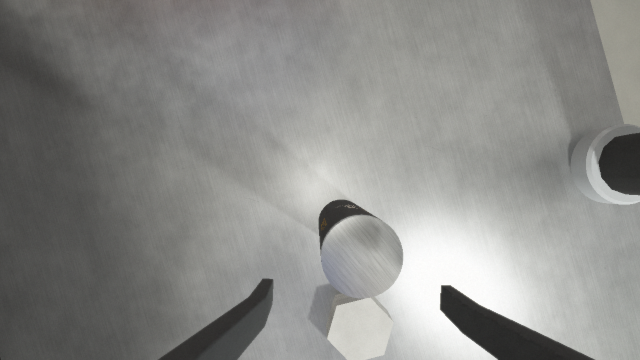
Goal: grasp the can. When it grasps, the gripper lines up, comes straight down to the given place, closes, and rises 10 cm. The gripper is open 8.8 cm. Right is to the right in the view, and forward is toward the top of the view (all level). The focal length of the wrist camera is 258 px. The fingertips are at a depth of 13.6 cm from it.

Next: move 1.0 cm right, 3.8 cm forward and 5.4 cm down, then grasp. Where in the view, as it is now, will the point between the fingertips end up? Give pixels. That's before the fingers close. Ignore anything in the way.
(358, 209)

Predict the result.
A finger catches its edge, and pushes it aside.
